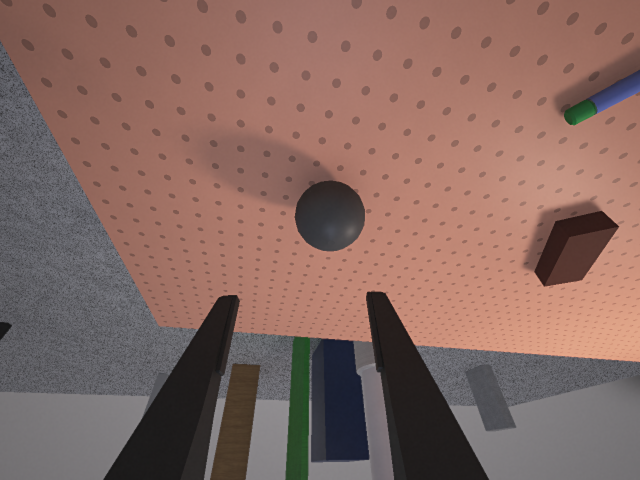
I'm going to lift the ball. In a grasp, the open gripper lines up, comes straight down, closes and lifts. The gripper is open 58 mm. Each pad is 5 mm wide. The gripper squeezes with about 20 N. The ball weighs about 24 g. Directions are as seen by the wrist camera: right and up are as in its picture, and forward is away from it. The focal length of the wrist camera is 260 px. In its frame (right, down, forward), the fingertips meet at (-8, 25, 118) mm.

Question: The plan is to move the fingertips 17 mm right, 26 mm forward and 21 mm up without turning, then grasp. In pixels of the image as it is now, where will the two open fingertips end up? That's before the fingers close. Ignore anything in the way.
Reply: (283, 249) and (387, 246)

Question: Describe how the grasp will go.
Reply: The fingers miss it, and close on air.

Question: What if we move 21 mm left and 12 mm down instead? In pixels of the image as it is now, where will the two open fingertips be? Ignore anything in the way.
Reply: (192, 323) and (319, 320)

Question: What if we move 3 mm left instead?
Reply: (233, 297) and (360, 294)
